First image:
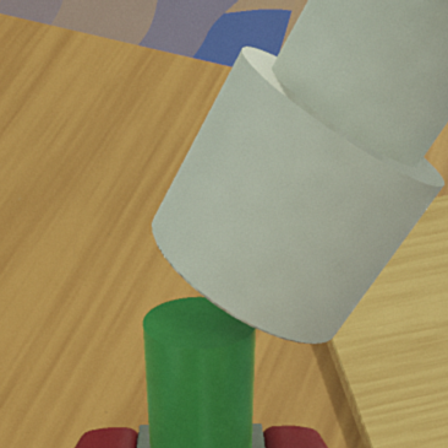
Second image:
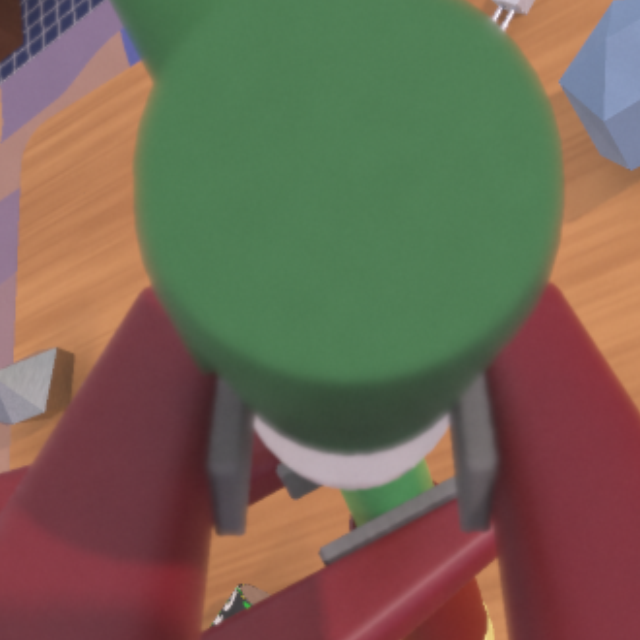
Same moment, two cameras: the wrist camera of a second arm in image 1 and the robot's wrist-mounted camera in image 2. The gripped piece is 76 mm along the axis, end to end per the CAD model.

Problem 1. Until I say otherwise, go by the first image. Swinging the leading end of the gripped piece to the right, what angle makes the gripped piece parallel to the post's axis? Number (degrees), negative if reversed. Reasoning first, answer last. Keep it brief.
Leading end at (246,276)
20 mm back along its center line: (384,53)
If it were straight, that would be at (253,12)
The difference has a component of 134.5 px to the right
At about 13.89 px/mm, that's 134.5 / 13.89 = 9.7 mm
Its rear end leans asin(9.7 / 20) = 29° that way, so its leading end points to the left
=> +29
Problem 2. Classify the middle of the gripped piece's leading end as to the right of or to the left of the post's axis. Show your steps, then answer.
Leading end at (246,276), post at (199,321)
Gap along the axis ≈ 4.4 mm
Pushed straight on, it lands at (244,322)
Its miss has a component of 45.3 px to the right
Scale that way ≈ 11.19 px/mm
Offset = 45.3 / 11.19 = 4.0 mm
=> right
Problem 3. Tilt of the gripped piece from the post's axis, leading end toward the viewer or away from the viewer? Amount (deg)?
0 degrees
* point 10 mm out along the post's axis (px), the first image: (198,211)
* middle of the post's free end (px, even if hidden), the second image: (346,385)
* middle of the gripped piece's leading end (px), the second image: (351,393)
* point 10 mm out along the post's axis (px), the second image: (323,329)
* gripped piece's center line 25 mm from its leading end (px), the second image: (351,358)
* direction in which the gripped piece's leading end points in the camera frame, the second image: [-0.03, 0.14, 0.99]
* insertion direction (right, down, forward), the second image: [0.19, 0.55, 0.81]
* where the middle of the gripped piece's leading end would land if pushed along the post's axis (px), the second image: (361,416)
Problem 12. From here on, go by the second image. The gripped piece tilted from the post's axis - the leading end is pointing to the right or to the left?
left
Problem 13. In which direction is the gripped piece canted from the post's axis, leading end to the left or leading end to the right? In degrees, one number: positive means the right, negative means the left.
-2
